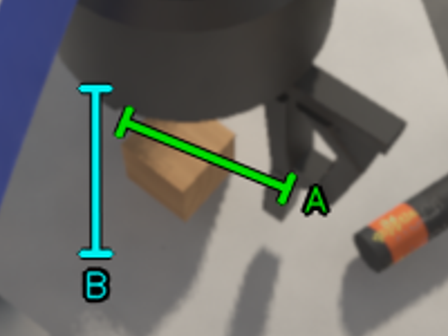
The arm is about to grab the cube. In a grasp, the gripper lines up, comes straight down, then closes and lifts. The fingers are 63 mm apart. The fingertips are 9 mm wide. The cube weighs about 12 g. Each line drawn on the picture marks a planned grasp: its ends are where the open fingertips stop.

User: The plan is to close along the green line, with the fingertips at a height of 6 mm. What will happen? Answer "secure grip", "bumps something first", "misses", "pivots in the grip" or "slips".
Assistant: secure grip
